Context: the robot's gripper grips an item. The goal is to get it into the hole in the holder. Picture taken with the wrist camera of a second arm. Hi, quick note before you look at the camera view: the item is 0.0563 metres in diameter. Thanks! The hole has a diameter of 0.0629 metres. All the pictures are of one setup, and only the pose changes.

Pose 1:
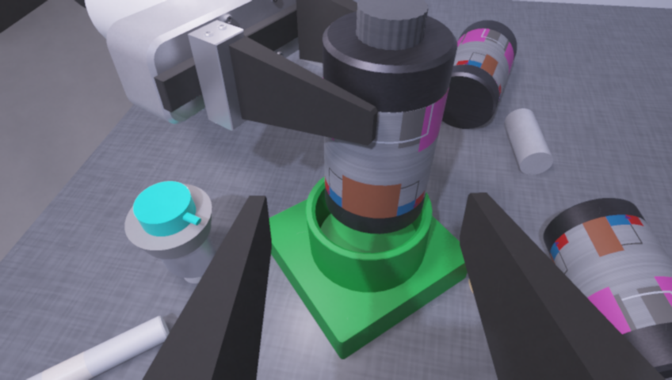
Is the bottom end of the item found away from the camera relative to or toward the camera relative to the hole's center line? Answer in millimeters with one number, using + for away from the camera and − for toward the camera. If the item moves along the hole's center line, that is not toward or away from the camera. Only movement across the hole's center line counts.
1.5
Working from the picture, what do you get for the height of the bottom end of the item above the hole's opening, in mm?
5.5 mm

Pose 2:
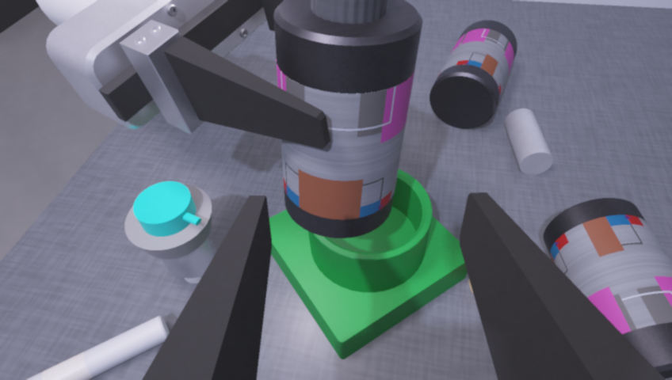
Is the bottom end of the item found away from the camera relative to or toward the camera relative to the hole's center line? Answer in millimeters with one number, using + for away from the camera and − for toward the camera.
-14.5
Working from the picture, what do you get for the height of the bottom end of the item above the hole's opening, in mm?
21.6 mm

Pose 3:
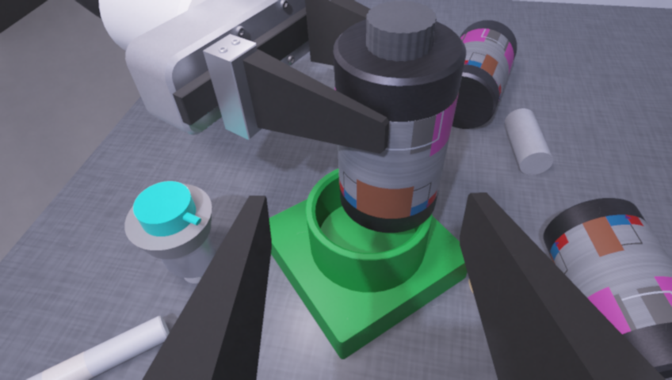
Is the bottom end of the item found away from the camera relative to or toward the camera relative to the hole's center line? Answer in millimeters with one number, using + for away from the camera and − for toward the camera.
7.6
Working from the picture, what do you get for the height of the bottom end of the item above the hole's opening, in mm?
0.7 mm

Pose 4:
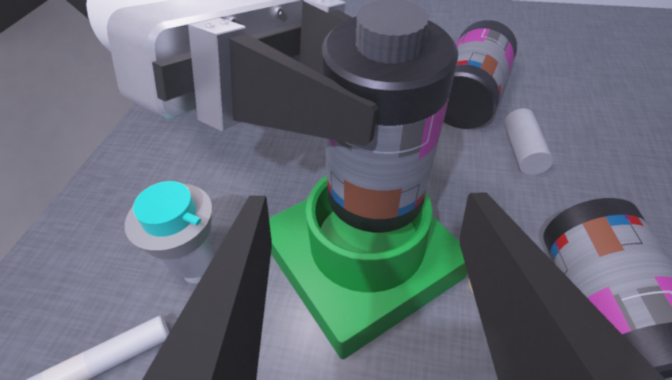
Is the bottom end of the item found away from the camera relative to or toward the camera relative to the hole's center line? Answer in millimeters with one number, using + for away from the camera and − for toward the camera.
5.9
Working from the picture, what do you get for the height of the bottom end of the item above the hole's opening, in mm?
3.7 mm

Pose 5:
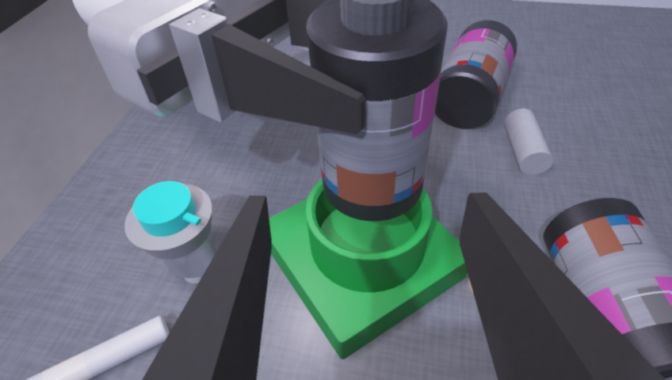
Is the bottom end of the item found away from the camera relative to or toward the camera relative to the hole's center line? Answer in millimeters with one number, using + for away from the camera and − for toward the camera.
4.8
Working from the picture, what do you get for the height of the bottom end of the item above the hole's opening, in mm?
14.1 mm

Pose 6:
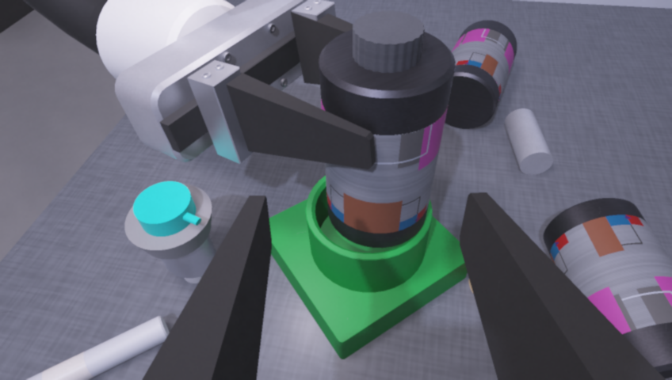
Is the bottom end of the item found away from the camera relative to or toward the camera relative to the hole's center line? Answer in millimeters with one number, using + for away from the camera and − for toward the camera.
-3.2
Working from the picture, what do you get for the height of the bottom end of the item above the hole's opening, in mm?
0.6 mm

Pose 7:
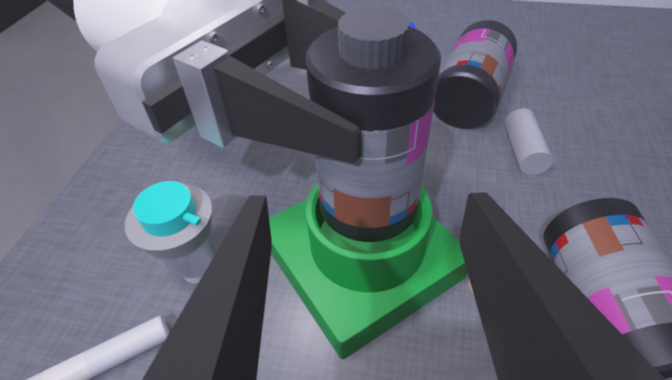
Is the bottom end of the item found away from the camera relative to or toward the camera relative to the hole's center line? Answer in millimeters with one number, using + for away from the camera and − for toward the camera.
0.0
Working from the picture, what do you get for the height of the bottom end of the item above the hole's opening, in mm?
1.5 mm

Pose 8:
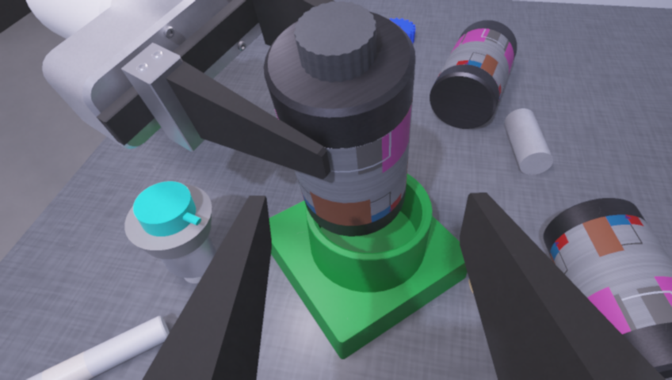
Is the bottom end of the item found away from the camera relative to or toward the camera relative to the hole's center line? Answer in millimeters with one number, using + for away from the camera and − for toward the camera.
-1.7
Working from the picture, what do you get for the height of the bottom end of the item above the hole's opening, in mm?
14.0 mm
